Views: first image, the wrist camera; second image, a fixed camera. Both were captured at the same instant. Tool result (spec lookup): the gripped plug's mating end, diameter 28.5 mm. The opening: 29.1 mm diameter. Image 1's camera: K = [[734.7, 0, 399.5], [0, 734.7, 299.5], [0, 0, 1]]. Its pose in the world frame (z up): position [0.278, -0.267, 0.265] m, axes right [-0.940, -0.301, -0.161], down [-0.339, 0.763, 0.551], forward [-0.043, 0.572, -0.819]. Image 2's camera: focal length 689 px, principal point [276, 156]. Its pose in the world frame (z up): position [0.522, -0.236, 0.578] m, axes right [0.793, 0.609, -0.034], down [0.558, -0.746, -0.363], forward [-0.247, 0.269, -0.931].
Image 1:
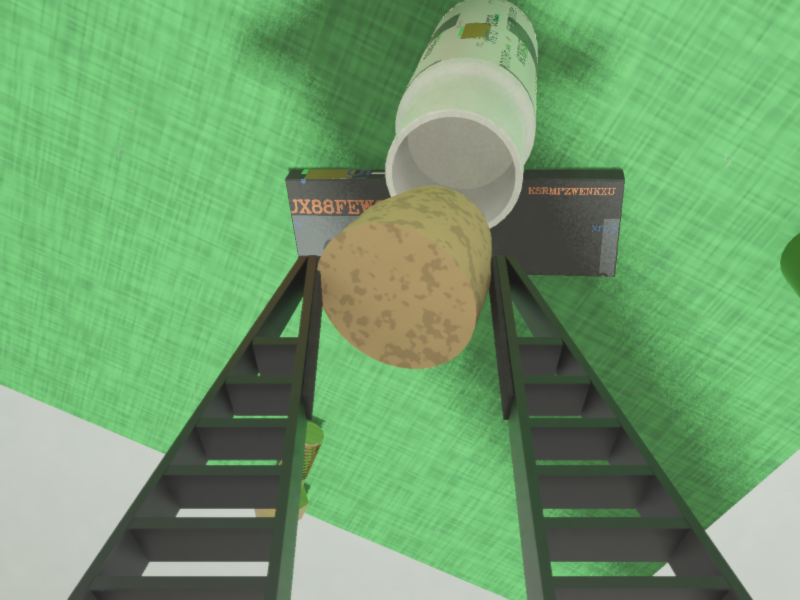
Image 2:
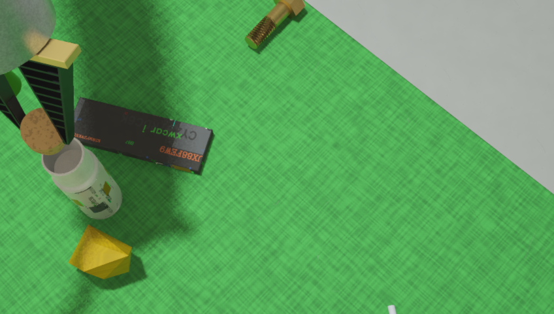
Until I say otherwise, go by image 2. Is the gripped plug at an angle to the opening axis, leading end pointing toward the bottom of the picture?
no
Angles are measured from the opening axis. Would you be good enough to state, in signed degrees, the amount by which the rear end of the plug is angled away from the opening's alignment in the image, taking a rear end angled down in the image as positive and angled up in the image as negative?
+4°
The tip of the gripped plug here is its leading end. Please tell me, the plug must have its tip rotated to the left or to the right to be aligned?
To the right.
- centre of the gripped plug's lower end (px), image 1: [438, 236]
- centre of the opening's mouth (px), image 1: [452, 177]
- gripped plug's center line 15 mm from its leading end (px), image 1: [412, 273]
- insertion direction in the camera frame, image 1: [0.16, -0.55, 0.82]
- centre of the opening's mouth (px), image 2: [62, 155]
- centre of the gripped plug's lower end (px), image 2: [49, 140]
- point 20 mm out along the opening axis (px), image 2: [53, 144]
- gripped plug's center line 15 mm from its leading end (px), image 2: [45, 133]
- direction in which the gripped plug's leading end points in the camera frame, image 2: [-0.16, 0.30, 0.94]
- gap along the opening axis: 28.9 mm
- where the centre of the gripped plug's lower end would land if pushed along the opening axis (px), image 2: [62, 155]
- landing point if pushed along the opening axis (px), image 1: [452, 177]
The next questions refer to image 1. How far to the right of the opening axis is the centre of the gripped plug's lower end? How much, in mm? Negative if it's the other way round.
0.0
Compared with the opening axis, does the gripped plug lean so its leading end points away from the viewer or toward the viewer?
toward
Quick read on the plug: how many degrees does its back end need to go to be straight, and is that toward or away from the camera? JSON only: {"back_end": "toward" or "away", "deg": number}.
{"back_end": "toward", "deg": 2}
